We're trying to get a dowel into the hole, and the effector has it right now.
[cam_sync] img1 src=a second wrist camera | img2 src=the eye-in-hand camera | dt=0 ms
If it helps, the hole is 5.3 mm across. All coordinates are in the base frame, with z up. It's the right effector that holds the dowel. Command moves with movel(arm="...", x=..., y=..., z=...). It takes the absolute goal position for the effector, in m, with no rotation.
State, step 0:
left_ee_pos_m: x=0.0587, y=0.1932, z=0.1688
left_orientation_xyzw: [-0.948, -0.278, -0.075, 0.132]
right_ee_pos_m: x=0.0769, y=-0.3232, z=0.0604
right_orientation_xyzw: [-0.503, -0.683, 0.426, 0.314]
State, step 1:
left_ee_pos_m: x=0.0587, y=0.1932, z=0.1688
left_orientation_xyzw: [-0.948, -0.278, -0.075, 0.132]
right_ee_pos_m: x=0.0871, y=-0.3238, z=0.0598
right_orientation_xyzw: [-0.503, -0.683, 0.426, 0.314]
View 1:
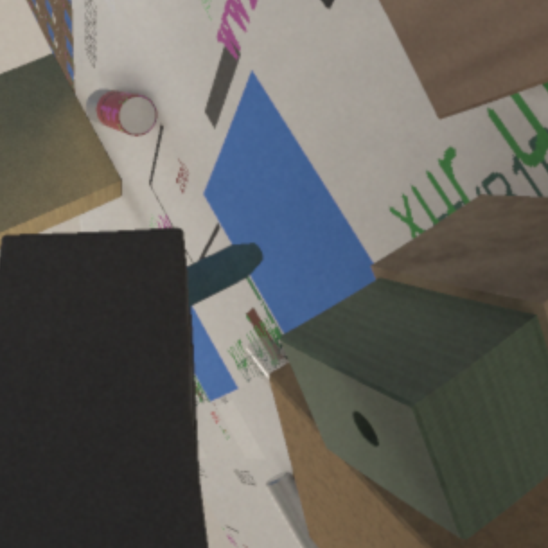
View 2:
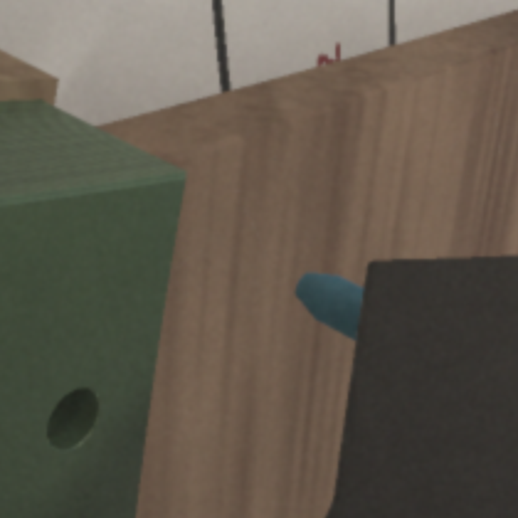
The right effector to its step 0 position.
movel(arm="right", x=0.0769, y=-0.3232, z=0.0604)

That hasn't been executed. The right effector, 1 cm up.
movel(arm="right", x=0.0871, y=-0.3238, z=0.0698)
